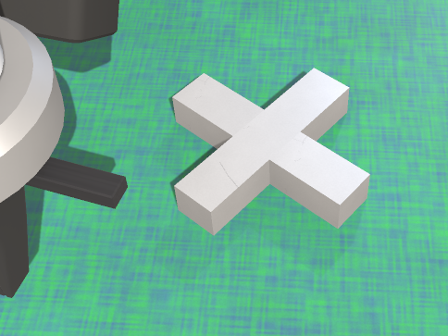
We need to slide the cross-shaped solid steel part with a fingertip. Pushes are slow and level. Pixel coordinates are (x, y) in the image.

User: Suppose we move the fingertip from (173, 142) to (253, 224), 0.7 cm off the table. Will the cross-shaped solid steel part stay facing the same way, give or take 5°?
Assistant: No
